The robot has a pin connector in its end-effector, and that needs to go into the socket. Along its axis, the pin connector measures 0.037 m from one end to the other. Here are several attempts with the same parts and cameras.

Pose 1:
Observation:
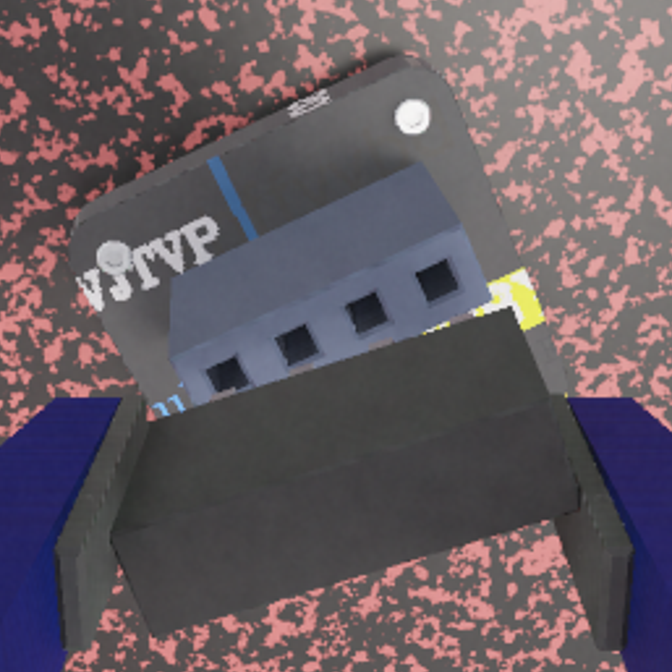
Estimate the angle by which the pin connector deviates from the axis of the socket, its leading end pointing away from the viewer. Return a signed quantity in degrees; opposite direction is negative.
5

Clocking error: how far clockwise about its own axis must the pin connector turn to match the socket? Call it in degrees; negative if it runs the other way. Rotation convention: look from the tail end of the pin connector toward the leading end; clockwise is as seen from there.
-6

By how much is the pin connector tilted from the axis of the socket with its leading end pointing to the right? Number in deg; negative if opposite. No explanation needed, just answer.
5

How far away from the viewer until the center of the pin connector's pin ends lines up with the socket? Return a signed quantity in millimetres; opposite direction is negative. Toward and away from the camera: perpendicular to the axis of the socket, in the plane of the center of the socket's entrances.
0.5

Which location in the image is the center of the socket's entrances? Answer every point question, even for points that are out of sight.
[332, 331]

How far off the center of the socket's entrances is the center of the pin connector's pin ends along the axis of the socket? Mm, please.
10.9 mm

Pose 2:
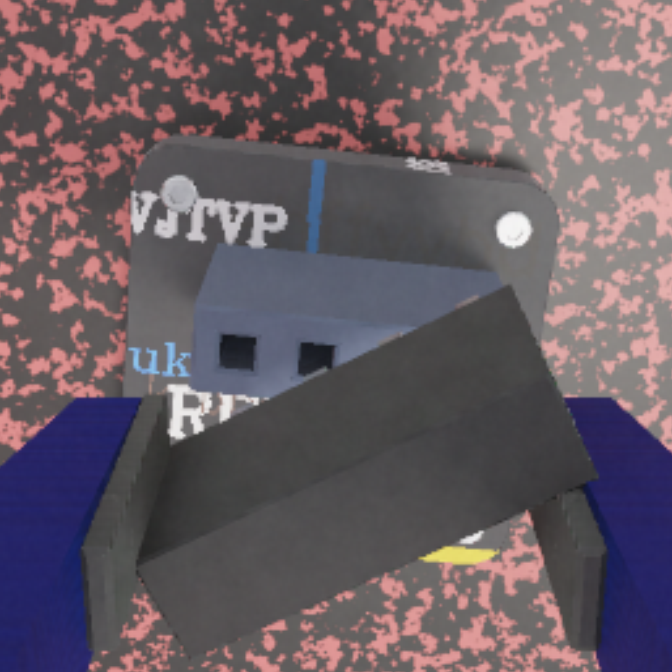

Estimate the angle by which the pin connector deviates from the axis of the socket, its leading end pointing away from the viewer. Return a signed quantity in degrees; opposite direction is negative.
0

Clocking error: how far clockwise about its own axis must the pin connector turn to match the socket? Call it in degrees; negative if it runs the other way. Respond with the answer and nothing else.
33

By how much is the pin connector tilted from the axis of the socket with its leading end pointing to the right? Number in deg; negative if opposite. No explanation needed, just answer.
0

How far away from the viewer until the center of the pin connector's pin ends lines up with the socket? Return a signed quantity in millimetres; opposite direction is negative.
2.0

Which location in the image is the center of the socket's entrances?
[355, 365]

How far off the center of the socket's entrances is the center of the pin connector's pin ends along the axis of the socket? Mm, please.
5.8 mm

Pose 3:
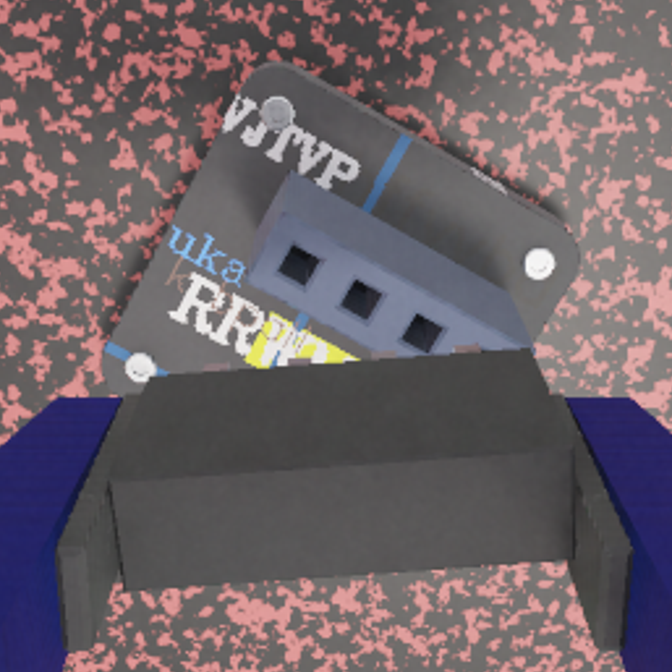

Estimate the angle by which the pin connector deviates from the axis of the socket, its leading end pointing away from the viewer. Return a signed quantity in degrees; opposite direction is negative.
0

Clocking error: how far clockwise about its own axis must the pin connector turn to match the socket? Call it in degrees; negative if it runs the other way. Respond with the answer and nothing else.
34

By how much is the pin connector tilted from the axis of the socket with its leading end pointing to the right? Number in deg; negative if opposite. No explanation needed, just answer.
0

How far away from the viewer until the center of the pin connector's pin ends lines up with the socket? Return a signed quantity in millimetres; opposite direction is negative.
2.2

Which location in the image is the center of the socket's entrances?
[392, 317]

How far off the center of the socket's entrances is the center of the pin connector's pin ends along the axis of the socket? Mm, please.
23.6 mm

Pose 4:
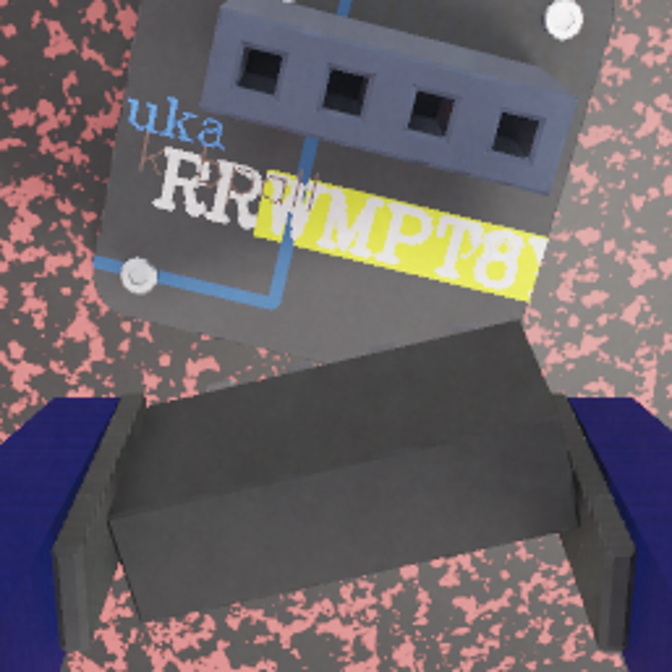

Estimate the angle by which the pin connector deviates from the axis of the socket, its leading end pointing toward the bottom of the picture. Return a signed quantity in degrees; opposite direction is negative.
0

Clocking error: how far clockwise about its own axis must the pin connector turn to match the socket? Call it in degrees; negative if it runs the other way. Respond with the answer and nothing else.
28

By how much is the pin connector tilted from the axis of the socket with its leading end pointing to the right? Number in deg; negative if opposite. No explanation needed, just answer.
0

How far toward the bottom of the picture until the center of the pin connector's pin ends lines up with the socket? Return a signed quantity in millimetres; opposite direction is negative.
-24.3

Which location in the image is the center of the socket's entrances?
[388, 104]

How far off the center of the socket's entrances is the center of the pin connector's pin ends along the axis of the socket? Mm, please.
Hard to tell from nearly end-on: roughly 0 to 7 mm. A look from the side would settle it.

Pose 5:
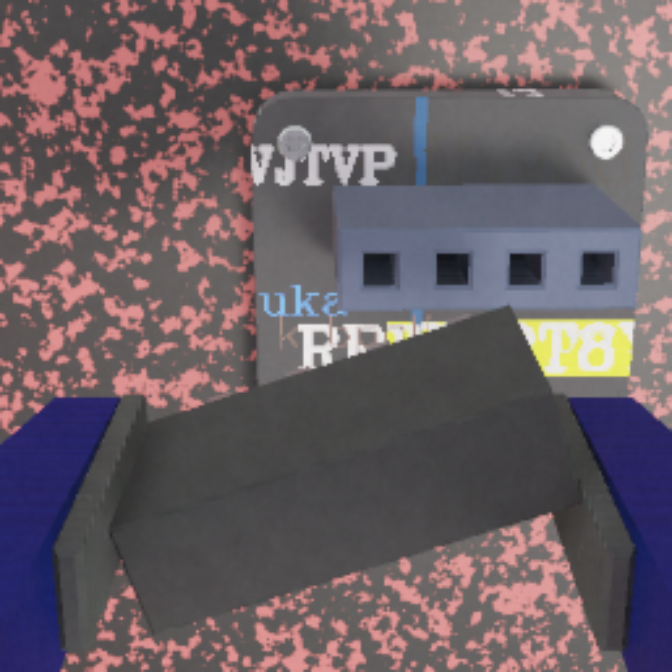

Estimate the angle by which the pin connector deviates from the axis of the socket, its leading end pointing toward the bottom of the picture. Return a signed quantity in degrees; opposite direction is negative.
0

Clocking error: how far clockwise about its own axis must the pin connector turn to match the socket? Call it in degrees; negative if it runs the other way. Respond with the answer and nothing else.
19

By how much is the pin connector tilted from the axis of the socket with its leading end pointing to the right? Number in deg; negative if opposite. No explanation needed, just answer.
1

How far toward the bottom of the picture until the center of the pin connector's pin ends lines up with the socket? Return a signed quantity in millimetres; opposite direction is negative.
-4.6

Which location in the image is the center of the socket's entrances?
[489, 270]

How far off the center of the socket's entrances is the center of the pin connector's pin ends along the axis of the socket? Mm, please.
20.7 mm

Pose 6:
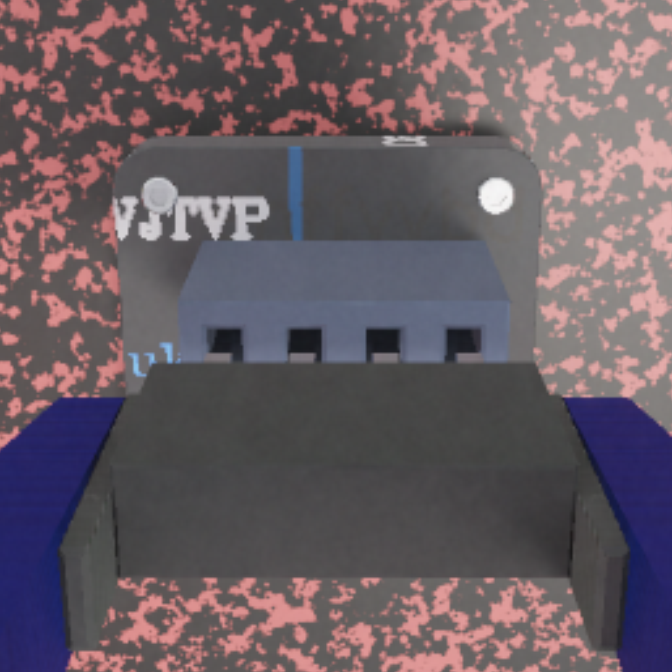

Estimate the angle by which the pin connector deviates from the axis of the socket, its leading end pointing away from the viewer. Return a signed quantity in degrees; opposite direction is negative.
0

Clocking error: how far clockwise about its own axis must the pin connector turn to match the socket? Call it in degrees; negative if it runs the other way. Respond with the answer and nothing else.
0

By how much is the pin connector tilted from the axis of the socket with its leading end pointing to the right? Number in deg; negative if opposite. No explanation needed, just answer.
0

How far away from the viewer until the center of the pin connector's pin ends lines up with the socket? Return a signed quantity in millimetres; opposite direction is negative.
0.0

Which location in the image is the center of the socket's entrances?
[343, 346]

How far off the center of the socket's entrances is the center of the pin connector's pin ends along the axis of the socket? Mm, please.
6.1 mm

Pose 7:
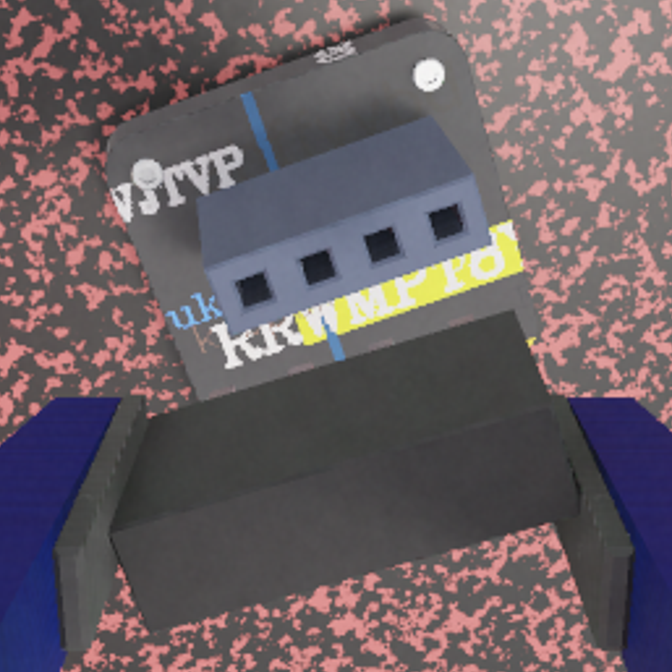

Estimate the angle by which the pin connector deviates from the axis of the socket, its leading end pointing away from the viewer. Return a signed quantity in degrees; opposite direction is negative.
8

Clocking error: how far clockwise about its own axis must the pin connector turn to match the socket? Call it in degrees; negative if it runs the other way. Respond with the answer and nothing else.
-1

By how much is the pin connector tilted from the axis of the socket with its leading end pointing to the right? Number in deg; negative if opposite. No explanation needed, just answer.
5

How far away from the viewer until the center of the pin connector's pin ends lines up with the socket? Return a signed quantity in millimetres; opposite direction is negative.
2.3

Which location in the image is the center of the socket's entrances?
[350, 257]

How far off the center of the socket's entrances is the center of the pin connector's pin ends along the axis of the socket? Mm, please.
32.0 mm
